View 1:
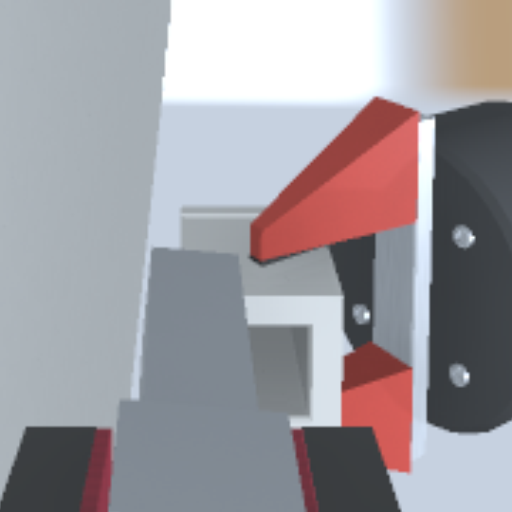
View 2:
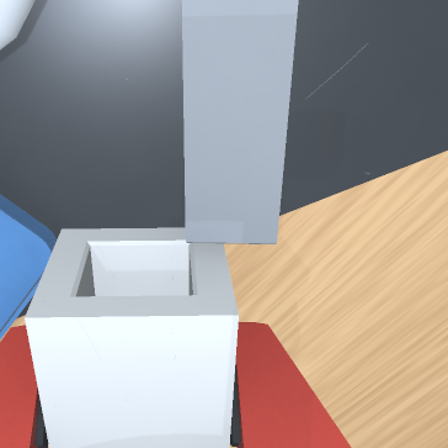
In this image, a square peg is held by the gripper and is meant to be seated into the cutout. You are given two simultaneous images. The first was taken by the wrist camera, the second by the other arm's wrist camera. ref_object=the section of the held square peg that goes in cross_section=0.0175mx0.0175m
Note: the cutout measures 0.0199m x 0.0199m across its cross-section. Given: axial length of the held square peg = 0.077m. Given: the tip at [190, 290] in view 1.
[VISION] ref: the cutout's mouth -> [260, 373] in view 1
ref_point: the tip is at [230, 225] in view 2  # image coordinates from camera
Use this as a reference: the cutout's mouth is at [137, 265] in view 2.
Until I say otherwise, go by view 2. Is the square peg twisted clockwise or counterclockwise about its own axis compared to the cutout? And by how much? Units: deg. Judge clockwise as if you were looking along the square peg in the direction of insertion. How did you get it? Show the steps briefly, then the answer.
Across its tip, its midline runs from [188, 224] to [273, 226]
Matched to the cutout, that would run from [188, 226] to [273, 224]
So it's rolled about 6° clockwise
Answer: clockwise, 6 degrees
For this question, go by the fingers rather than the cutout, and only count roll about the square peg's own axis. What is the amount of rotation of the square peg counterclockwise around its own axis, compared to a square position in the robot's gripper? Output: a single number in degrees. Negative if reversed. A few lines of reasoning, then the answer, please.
Across its tip, its midline runs from [188, 224] to [273, 226]
Square in the fingers, that would run from [188, 226] to [273, 224]
So it's rolled about 6° clockwise
Answer: -6
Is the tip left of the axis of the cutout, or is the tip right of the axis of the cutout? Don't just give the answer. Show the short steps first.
Tip at [230, 225], cutout at [137, 265]
Gap along the axis ≈ 1.5 mm
Pushed straight in, it lands at [230, 231]
Its miss has a component of 92.8 px right
Scale that way ≈ 5.1 px/mm
Offset = 92.8 / 5.1 = 18.2 mm
Answer: right
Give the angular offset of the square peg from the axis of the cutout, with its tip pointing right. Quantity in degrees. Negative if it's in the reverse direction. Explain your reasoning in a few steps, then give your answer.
Tip at [230, 225]
30 mm back along its center line: [236, 68]
If it were straight, that would be at [239, 67]
The difference has a component of 3.2 px left
At about 5.69 px/mm, that's 3.2 / 5.69 = 0.6 mm
Its back end leans asin(0.6 / 30) = 1° that way, so its tip points right
Answer: 1
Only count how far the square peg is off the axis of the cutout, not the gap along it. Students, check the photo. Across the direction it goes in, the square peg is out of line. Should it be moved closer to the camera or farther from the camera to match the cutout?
Closer
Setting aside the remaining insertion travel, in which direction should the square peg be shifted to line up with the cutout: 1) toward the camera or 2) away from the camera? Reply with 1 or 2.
1
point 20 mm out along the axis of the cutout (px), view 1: [268, 436]
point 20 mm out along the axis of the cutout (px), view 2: [131, 157]
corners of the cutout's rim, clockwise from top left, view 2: [89, 242], [189, 241], [193, 293], [74, 294]
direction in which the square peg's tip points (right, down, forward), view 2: [0.02, 0.84, 0.54]
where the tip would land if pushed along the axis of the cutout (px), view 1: [190, 286]
